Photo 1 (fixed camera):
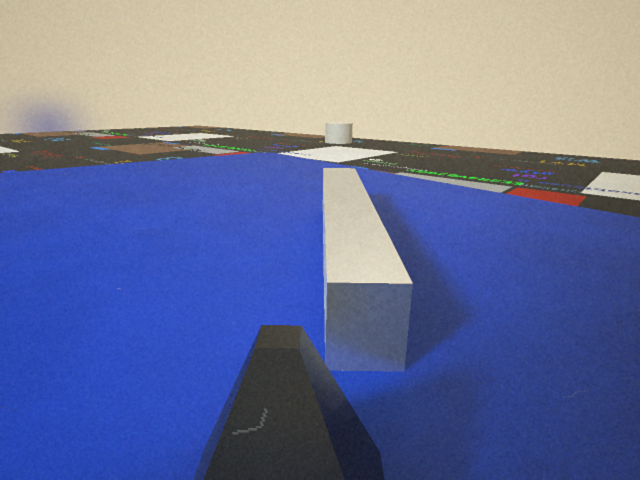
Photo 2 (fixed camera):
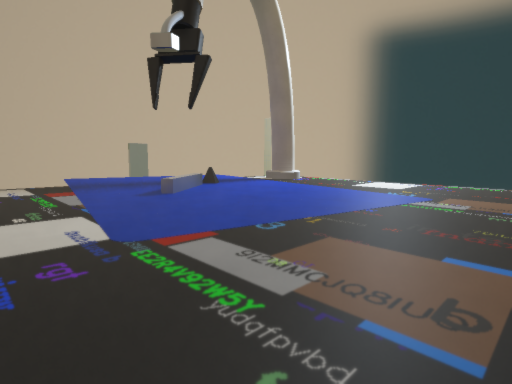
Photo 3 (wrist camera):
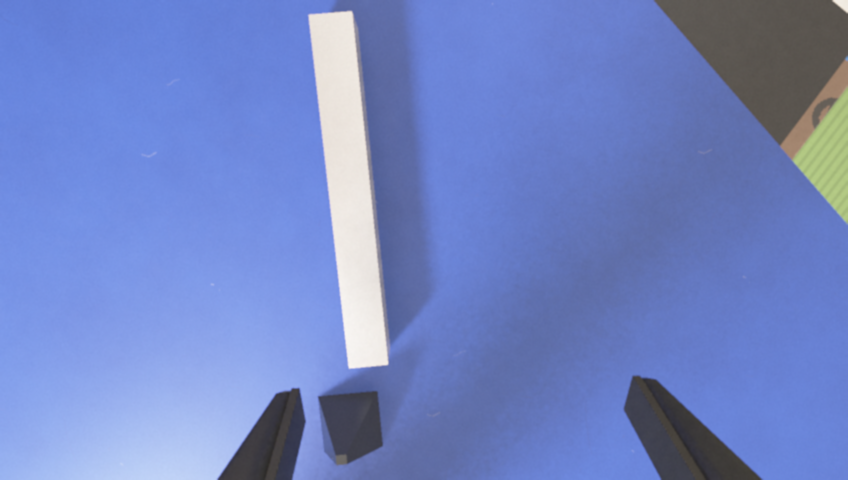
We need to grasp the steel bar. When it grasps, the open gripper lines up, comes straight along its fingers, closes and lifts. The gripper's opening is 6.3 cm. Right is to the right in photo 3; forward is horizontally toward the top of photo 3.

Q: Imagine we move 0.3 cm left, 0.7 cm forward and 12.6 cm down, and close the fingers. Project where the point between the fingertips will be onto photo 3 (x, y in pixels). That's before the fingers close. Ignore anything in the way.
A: (426, 254)

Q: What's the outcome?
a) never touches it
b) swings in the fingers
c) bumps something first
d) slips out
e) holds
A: c
